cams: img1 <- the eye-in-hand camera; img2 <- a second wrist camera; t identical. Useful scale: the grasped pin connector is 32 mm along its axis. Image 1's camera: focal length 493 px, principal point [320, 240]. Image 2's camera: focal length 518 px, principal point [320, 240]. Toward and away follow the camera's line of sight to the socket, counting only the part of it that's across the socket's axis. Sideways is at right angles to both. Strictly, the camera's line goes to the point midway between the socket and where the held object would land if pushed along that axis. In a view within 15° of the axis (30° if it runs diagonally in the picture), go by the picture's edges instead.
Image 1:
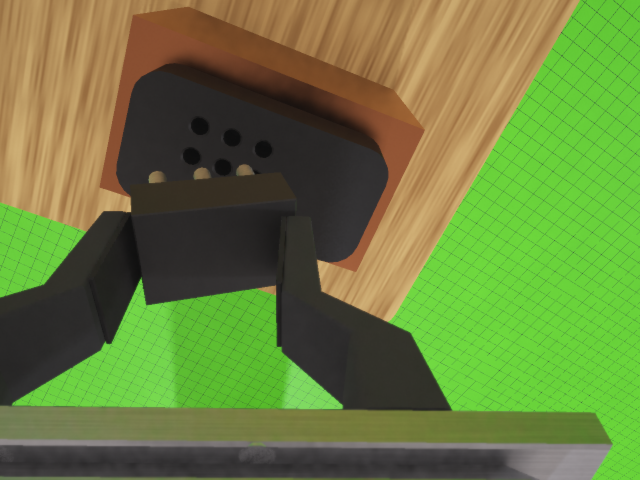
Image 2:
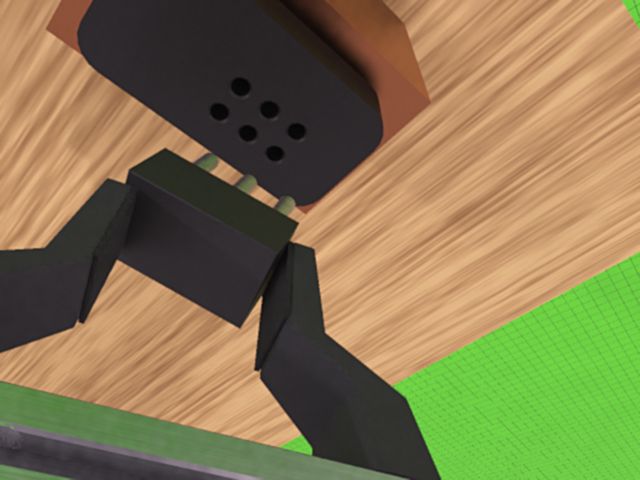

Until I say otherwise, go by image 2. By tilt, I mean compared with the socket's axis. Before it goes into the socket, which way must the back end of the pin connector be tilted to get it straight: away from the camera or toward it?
The back end must be tilted 8° away from the camera.
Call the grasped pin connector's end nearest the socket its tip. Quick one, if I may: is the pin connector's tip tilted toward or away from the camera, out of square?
Away
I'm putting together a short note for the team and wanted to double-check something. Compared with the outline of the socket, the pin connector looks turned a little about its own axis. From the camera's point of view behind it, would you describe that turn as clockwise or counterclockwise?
Counterclockwise
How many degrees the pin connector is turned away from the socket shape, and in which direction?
19° counterclockwise
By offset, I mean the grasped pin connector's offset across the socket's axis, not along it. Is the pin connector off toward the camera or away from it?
away
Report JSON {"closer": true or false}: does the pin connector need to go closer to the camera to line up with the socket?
{"closer": true}
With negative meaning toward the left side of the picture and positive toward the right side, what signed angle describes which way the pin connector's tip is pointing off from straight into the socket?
+17°
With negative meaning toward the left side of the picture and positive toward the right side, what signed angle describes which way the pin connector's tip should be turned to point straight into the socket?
-17°
